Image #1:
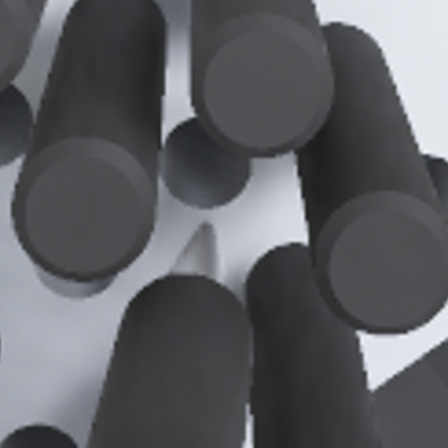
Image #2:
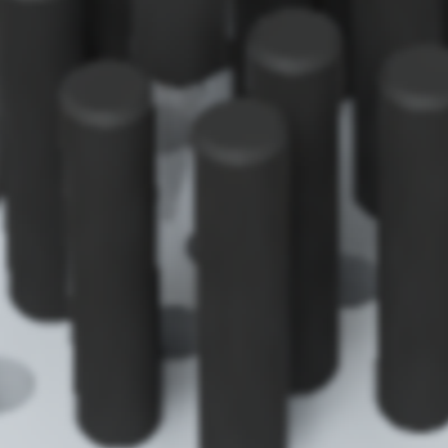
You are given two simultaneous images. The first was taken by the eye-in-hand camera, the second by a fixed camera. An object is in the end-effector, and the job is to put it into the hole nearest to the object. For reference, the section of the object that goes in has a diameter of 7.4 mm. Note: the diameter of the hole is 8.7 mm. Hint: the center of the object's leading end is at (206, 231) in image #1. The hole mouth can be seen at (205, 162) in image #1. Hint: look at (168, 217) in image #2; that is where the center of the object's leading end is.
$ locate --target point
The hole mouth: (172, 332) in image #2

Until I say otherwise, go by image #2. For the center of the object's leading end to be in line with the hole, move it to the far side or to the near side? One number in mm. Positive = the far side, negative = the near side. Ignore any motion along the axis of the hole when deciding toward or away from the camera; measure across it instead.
-0.2

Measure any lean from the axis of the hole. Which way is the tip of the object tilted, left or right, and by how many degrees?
Left, 3 degrees

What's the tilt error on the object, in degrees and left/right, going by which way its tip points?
3° left
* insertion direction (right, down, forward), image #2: [-0.02, 0.71, 0.71]

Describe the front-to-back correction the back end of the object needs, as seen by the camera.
Leaning toward the camera

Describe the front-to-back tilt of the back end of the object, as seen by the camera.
Leaning away from the camera
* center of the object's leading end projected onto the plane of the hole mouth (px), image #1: (205, 165)
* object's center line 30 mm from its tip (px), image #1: (178, 384)
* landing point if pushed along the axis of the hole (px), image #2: (171, 331)
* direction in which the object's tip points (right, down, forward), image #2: [-0.08, 0.73, 0.68]
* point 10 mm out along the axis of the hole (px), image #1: (206, 197)
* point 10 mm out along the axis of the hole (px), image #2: (171, 268)
